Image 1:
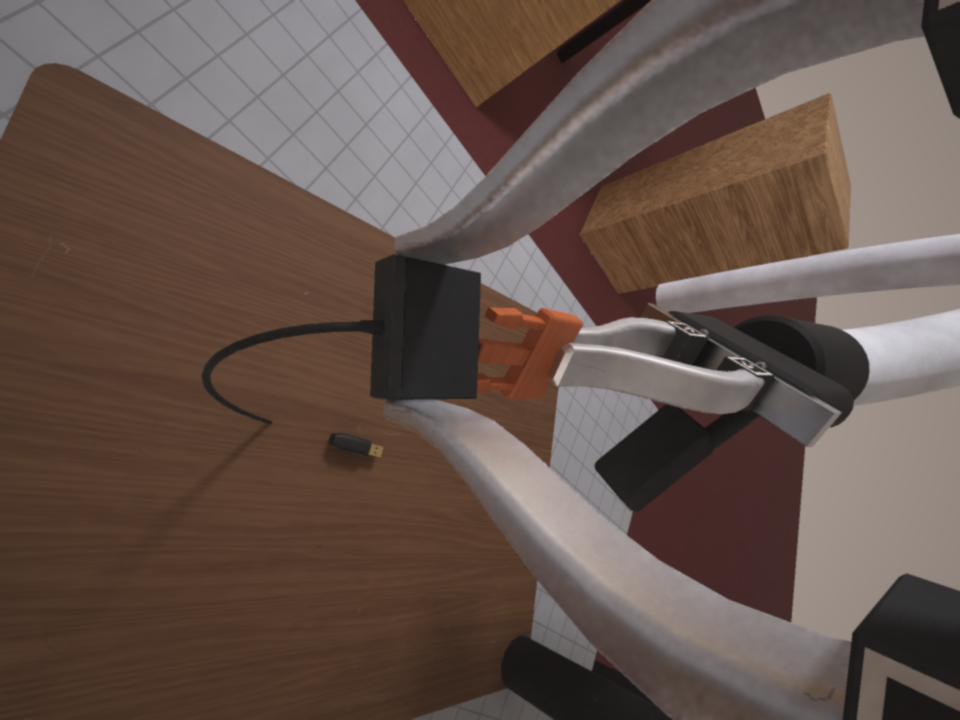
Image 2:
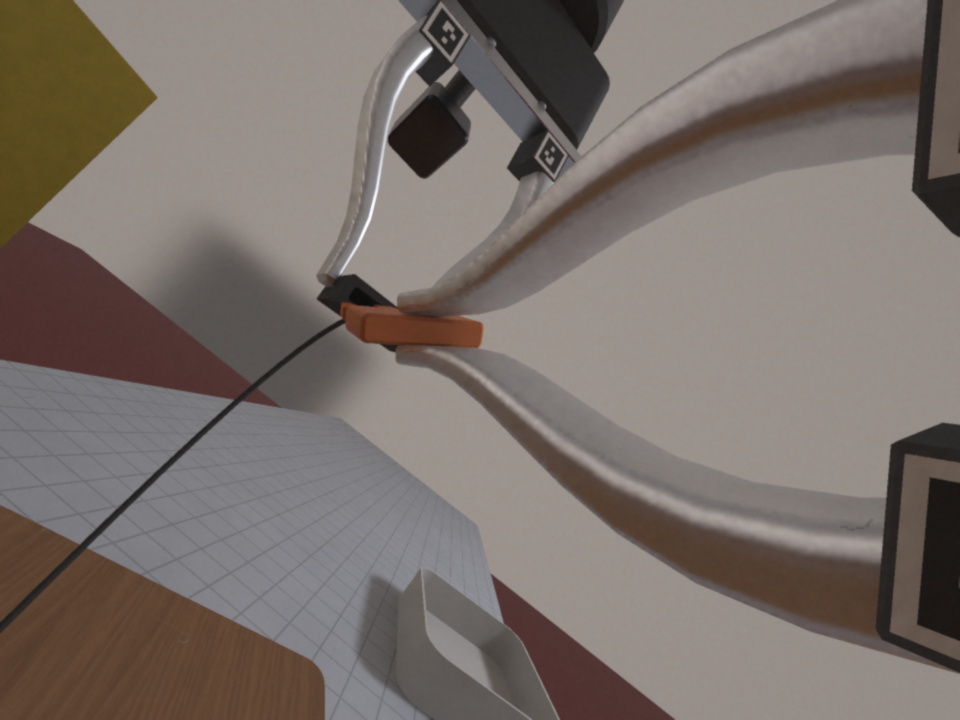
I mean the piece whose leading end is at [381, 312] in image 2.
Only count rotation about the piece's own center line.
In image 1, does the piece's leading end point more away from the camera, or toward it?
Toward
